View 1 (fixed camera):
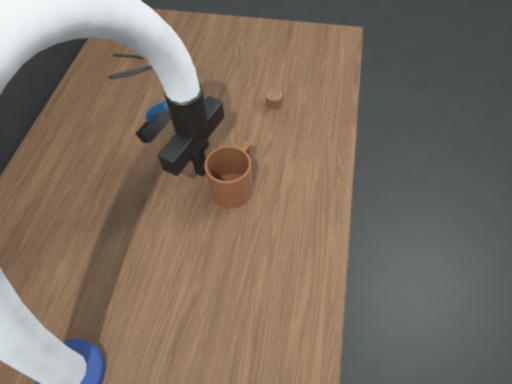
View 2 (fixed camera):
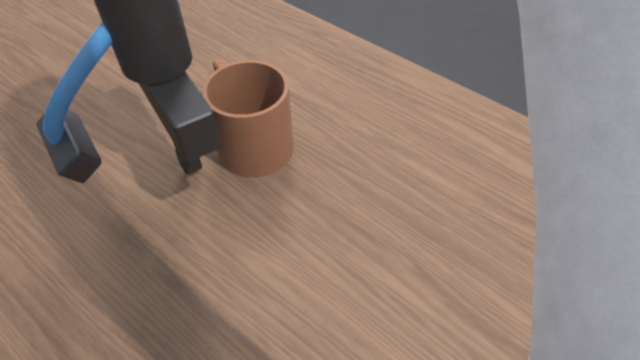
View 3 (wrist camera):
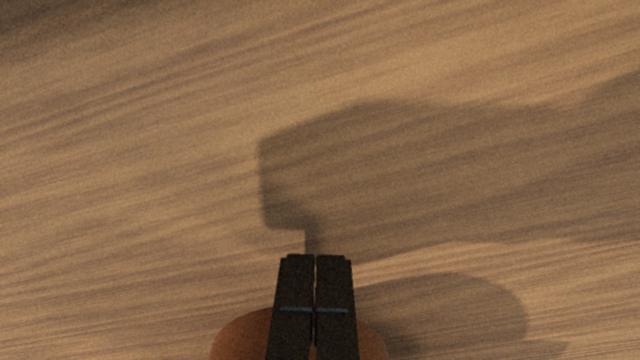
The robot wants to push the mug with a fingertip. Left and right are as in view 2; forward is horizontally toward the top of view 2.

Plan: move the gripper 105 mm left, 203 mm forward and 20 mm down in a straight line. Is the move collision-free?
No
